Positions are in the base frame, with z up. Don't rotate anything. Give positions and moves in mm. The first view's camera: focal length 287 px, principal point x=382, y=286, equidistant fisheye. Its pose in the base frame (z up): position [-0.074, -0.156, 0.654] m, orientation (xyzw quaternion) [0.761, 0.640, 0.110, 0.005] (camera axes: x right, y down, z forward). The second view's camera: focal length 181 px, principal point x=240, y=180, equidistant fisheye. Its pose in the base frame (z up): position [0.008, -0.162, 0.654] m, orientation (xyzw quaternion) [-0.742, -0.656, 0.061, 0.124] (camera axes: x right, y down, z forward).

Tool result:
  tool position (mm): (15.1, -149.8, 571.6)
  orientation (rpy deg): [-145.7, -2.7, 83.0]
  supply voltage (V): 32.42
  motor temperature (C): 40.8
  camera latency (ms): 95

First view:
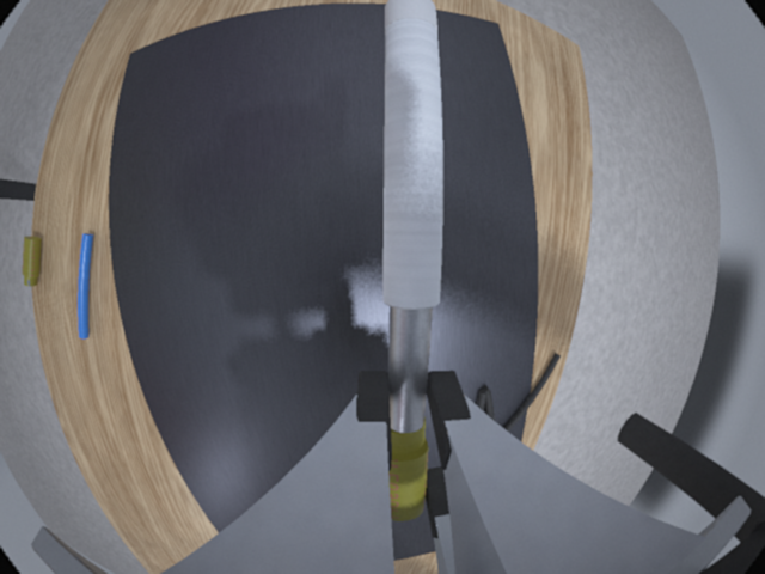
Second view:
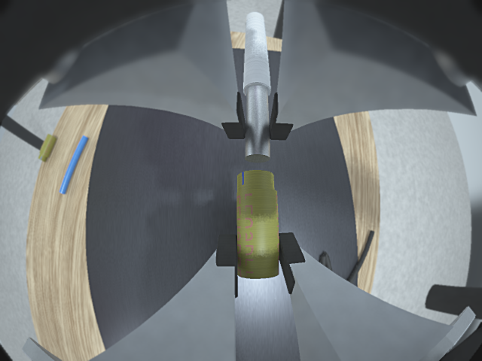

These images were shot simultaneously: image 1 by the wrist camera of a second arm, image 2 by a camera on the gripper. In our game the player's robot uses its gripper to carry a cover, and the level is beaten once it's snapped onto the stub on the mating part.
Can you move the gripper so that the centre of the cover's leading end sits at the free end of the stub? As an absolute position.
(10.1, -149.5, 580.3)
